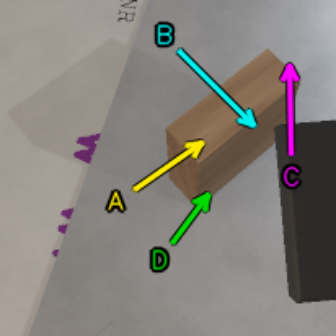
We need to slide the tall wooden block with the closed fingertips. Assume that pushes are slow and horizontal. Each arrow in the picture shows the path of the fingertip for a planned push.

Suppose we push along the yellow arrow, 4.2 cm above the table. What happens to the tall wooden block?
It slides along with almost no turn.
